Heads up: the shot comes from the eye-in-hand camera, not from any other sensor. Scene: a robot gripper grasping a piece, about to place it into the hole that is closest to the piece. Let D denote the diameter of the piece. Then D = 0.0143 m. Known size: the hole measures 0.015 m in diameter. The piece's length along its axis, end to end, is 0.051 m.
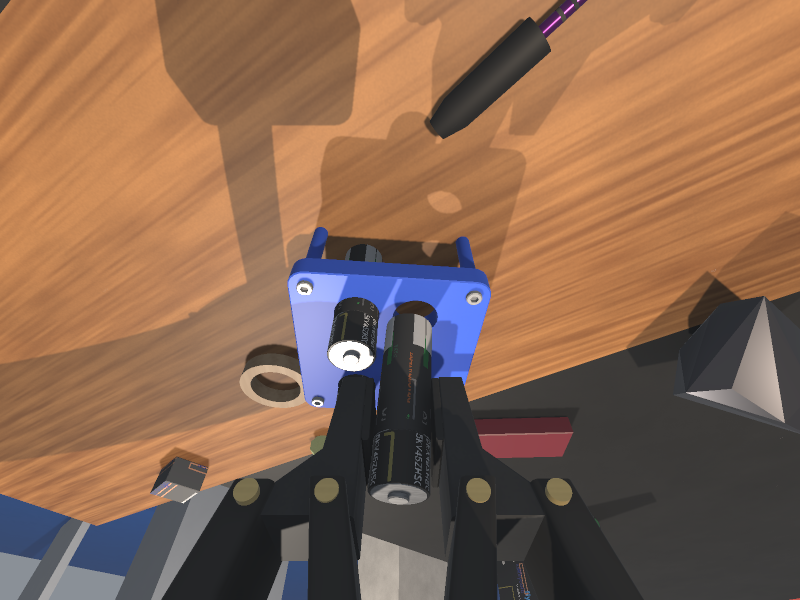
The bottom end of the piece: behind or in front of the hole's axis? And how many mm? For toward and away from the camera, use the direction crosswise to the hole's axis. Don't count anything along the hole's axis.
In front, 1.7 mm
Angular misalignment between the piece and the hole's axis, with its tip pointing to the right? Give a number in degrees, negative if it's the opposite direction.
3.6
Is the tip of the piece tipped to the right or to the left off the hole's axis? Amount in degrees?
Right, 3.6°
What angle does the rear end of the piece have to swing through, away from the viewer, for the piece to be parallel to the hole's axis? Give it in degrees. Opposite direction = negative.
-4.2
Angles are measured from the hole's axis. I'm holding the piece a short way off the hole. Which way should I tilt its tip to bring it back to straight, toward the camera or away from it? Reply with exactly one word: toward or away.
away
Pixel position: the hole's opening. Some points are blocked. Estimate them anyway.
(415, 317)
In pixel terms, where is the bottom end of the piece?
(409, 327)
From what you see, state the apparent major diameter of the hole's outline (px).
45 px
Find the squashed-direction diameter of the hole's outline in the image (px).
33 px
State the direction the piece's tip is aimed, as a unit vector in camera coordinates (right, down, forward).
[0.06, -0.72, 0.70]
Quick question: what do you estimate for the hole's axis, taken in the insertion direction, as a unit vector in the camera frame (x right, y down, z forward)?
[0.00, -0.66, 0.75]
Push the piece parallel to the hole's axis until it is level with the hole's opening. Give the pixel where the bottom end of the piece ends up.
(408, 314)
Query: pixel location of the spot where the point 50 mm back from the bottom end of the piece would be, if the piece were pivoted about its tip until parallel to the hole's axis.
(412, 488)
